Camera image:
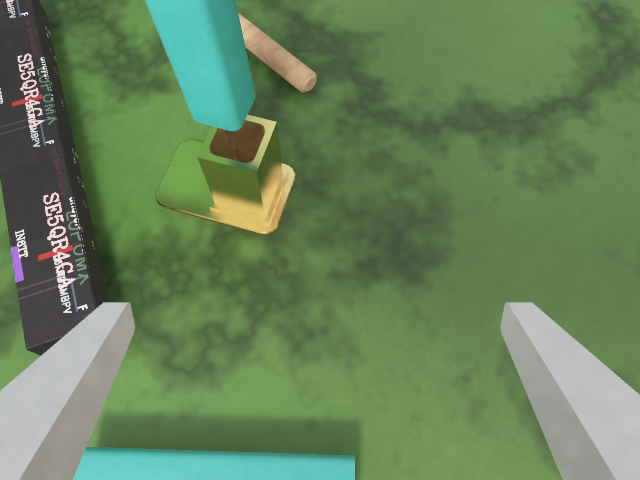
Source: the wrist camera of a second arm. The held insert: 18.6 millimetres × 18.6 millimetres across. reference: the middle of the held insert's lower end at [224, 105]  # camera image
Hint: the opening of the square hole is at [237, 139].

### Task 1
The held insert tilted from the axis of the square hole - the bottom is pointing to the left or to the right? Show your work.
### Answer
Bottom at [224, 105]
30 mm back along its center line: [205, 42]
If it were straight, that would be at [208, 42]
The difference has a component of 3.1 px to the left
At about 3.4 px/mm, that's 3.1 / 3.4 = 0.9 mm
Its rear end leans asin(0.9 / 30) = 2° that way, so its bottom points to the right
Answer: right
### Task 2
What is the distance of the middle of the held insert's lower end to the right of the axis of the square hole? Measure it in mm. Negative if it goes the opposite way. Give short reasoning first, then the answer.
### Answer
Bottom at [224, 105], square hole at [237, 139]
Gap along the axis ≈ 26.4 mm
Pushed straight in, it lands at [234, 147]
Its miss has a component of 4.4 px to the left
Scale that way ≈ 2.56 px/mm
Offset = 4.4 / 2.56 = 1.7 mm
Answer: -1.7
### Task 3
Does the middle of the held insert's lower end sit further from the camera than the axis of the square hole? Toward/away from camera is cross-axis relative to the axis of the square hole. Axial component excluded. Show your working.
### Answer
Bottom at [224, 105], square hole at [237, 139]
Gap along the axis ≈ 26.4 mm
Pushed straight in, it lands at [234, 147]
Its miss has a component of 7.1 px nearer to the camera
Scale that way ≈ 2.14 px/mm
Offset = 7.1 / 2.14 = 3.3 mm
Answer: no
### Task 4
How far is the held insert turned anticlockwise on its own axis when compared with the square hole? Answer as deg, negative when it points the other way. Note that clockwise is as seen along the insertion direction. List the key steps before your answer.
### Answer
Across its bottom, its midline runs from [199, 98] to [249, 111]
Matched to the square hole, that would run from [199, 99] to [249, 111]
So it's rolled about 2° clockwise
Answer: -2
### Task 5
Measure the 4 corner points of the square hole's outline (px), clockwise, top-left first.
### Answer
[223, 114], [267, 125], [252, 164], [206, 152]
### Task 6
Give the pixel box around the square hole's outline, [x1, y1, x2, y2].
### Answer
[206, 114, 267, 164]
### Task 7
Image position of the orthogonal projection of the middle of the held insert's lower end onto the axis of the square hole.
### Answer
[227, 96]
